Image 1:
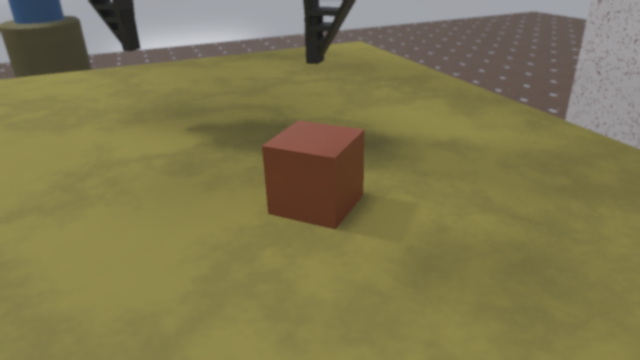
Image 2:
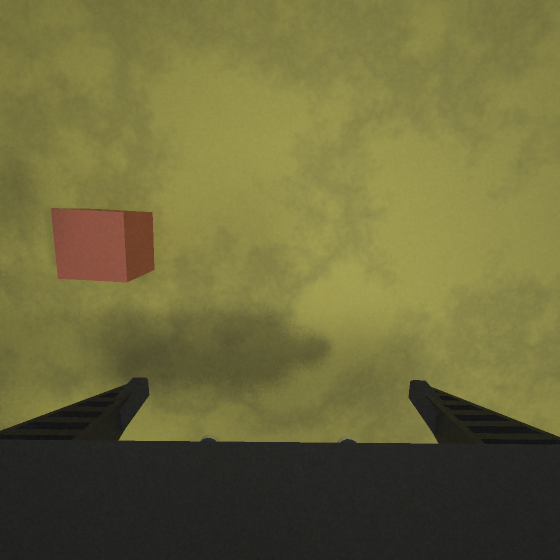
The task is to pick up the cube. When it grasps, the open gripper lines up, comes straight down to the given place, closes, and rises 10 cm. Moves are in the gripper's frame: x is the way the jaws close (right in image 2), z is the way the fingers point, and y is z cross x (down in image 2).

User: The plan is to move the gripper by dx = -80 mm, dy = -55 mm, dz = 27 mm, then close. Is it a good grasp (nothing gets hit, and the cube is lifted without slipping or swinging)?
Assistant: Yes.

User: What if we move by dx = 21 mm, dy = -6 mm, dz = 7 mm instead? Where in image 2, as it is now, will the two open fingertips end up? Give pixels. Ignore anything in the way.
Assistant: (201, 364) and (450, 367)

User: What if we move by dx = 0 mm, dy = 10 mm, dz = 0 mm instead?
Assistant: (151, 407) and (406, 409)

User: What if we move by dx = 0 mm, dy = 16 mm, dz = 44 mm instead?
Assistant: (183, 368) and (374, 370)
